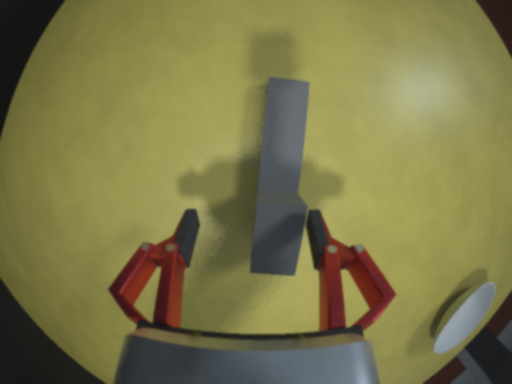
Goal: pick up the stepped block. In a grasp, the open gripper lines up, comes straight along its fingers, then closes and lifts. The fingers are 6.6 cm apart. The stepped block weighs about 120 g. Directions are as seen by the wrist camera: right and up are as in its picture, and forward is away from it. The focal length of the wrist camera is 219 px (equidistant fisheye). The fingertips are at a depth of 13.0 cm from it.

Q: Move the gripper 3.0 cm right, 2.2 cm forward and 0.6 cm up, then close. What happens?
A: It's held firmly, and lifts cleanly.

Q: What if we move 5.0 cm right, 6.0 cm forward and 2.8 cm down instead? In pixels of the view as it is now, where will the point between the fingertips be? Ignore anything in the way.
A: [309, 240]

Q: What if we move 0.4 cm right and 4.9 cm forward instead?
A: [258, 210]

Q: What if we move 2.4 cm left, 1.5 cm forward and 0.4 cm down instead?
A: [218, 221]
